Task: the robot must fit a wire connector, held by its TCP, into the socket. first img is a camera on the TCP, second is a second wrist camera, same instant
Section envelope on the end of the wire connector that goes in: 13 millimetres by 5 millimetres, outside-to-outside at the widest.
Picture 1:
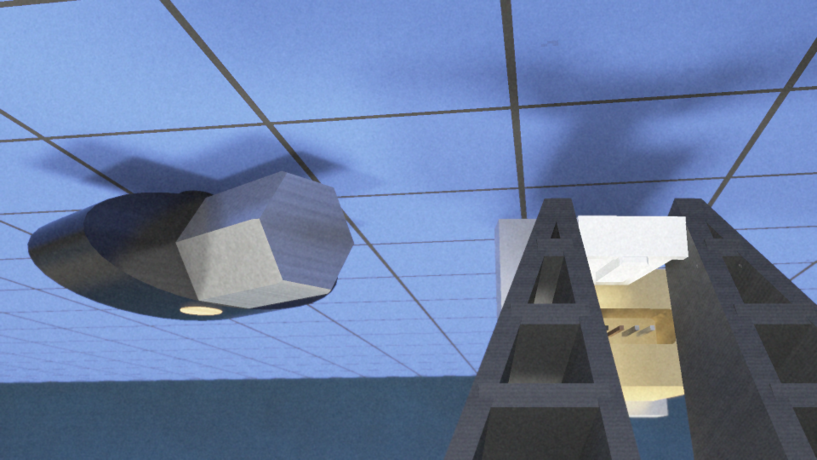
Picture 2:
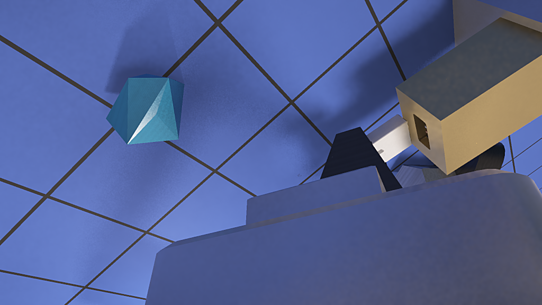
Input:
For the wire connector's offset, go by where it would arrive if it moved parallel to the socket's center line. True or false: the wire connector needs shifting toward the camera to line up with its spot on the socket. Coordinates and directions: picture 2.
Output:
True
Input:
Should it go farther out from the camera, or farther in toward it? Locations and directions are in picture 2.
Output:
Farther in toward the camera, 10.5 mm.
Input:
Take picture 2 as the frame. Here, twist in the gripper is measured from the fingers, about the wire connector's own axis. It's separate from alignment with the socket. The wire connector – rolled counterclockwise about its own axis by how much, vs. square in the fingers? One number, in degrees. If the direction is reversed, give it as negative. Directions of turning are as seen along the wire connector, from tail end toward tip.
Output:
0.0
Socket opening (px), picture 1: (632, 326)
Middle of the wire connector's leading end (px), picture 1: (589, 269)
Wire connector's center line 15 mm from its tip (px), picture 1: (614, 250)
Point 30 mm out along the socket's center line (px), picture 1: (698, 289)
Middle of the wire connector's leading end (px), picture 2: (405, 129)
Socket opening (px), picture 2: (421, 132)
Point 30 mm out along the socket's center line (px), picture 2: (340, 185)
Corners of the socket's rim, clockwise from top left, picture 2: (412, 112), (425, 123), (430, 150), (418, 140)
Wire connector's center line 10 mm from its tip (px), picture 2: (380, 145)
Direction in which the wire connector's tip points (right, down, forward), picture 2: [0.82, -0.57, -0.03]
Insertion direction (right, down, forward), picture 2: [0.83, -0.56, -0.07]
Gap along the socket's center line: 0.3 mm
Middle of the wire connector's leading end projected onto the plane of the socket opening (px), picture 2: (406, 128)
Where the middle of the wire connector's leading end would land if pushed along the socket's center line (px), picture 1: (588, 270)
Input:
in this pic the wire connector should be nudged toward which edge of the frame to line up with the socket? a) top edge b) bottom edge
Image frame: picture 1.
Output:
b
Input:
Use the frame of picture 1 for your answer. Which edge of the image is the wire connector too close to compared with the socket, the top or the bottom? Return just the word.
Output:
top
